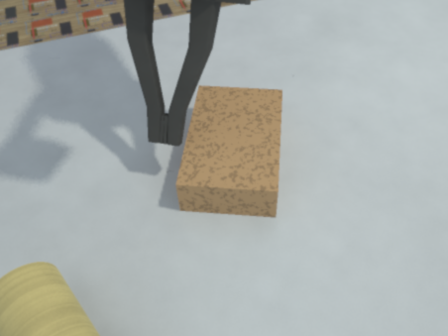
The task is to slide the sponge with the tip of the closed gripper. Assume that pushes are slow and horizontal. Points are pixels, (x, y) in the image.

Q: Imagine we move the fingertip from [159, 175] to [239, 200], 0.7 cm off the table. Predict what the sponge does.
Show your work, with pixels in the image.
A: In the image, it goes mostly right.
The center of mass is at [234, 146]. Projected to the push's height, it's at [234, 153].
The push's line passes below the center of mass.
Pushing right, below the center of mass, turns it counterclockwise.
Answer: It slides, and turns counterclockwise by about 45° (seen from above).
